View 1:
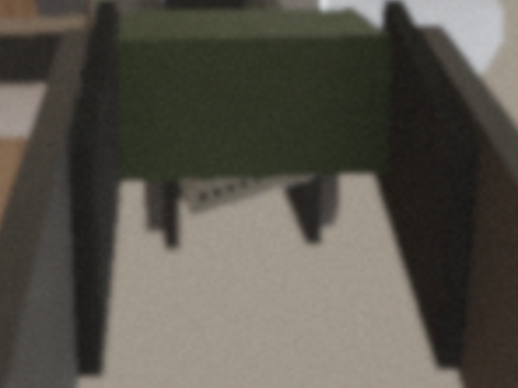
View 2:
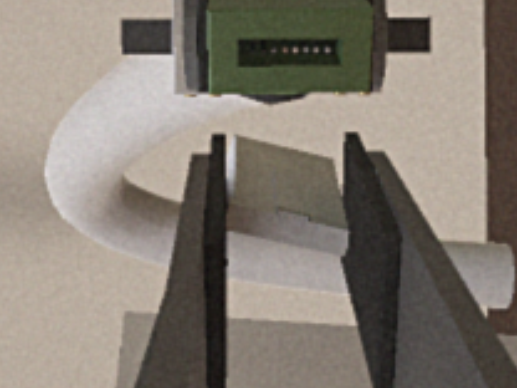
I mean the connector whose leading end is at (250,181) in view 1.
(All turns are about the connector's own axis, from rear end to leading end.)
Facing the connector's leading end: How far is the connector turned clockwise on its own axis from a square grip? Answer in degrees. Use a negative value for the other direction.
-16
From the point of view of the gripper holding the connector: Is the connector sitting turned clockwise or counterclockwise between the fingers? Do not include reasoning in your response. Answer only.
Clockwise
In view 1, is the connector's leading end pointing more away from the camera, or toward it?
Toward
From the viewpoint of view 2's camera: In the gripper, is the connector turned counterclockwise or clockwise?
Clockwise
